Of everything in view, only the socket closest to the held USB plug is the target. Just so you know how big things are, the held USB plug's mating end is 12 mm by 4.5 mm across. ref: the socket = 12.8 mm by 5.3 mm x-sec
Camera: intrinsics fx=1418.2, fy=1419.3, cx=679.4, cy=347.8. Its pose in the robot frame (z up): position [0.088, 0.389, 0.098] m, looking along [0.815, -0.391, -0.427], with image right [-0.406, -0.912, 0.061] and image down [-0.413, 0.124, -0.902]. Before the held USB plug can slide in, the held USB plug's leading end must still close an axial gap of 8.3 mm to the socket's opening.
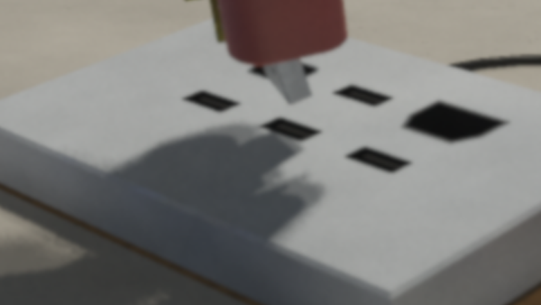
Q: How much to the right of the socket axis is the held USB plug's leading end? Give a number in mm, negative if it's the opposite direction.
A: 2
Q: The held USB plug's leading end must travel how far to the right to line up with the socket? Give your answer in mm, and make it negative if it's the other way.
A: -2
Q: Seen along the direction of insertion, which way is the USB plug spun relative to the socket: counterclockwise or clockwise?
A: It's spun clockwise.
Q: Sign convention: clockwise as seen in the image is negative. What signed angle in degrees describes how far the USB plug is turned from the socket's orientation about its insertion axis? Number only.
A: -21
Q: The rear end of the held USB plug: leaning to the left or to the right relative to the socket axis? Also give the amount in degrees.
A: left, 7°
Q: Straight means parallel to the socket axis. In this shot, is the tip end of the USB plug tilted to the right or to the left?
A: It's tilted to the right.
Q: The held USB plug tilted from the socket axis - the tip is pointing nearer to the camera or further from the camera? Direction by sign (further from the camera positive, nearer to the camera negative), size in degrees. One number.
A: 7
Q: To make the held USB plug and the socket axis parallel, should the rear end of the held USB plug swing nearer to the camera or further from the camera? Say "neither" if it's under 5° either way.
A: further
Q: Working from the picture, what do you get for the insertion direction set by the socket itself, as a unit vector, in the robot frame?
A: [0.09, -0.16, -0.98]
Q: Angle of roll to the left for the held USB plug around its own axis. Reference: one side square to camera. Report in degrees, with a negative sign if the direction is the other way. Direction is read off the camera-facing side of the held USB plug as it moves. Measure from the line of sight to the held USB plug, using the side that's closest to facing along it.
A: -10
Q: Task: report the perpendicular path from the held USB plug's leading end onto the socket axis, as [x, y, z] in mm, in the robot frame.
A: [1.5, 1.4, -0.1]
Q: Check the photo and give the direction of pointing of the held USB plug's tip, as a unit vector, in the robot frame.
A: [0.20, -0.29, -0.94]
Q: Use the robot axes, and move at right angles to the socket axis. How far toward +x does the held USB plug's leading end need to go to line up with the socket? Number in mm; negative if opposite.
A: 2
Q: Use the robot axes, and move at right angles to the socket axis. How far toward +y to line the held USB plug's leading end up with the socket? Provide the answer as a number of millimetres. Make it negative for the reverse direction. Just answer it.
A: 1
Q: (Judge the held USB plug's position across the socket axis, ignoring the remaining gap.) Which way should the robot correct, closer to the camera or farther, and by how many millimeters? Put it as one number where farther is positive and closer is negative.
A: +1 mm
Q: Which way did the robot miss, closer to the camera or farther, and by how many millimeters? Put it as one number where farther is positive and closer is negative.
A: -1 mm
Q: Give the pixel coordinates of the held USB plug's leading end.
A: (290, 87)
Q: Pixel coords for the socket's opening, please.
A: (290, 128)
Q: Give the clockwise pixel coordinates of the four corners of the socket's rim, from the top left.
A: (257, 126), (279, 116), (324, 131), (301, 142)
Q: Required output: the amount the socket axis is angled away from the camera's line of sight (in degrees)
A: 67°
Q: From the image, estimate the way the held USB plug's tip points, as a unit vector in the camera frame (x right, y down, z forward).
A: [0.12, 0.73, 0.67]
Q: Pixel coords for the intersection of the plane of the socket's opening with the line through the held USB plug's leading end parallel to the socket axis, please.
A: (299, 130)
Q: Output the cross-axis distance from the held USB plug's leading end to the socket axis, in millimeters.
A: 2 mm
